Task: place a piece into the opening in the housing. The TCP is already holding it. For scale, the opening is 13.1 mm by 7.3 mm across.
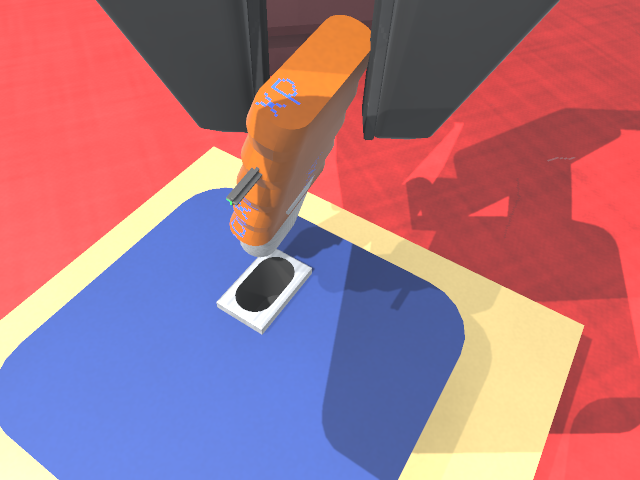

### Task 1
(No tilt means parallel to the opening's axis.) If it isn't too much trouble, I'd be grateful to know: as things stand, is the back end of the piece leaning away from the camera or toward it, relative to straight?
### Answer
Toward
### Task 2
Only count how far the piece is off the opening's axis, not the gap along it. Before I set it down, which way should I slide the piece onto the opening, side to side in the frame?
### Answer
Left
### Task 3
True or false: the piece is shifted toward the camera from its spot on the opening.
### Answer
False
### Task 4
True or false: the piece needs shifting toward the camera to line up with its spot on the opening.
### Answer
True
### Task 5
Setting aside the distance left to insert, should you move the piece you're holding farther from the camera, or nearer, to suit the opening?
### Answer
Nearer
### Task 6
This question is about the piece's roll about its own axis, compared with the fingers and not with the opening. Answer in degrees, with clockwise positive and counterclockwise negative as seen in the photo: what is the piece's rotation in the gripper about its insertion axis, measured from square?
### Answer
+29°
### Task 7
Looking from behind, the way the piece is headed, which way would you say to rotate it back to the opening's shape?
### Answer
Clockwise.
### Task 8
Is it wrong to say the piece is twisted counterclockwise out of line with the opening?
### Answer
No
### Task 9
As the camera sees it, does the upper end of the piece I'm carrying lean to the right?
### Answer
Yes
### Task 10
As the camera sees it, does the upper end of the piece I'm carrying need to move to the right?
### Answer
No
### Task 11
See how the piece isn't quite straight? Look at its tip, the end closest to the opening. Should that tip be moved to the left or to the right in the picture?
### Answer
Right
